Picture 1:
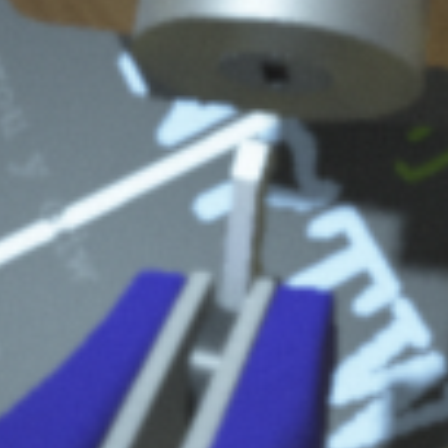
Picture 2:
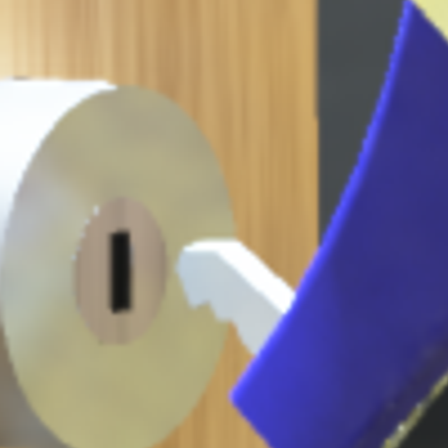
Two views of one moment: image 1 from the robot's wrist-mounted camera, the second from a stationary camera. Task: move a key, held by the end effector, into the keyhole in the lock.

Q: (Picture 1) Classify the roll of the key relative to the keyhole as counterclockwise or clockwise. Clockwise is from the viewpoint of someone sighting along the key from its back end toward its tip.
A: Counterclockwise
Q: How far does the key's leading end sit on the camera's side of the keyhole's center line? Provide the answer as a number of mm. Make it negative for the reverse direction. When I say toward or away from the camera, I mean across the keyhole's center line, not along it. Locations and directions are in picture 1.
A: 1.9
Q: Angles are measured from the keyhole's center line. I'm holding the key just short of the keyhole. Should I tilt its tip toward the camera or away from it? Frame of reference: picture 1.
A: Away from the camera.
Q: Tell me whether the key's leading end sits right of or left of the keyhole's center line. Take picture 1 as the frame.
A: Left
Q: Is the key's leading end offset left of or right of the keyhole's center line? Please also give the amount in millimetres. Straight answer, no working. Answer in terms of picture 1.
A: 1.0 mm left
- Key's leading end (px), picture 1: (257, 140)
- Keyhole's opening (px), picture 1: (275, 73)
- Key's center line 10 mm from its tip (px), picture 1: (248, 229)
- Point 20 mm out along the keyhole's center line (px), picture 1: (252, 257)
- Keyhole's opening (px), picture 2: (120, 271)
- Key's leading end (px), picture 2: (190, 254)
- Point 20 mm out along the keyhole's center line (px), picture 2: (309, 285)
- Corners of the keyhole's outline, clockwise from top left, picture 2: (109, 232), (130, 229), (131, 310), (110, 313)
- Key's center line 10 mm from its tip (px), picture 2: (267, 326)
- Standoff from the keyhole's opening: 8.1 mm
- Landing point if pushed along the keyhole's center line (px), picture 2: (114, 249)
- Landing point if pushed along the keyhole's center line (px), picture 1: (267, 66)
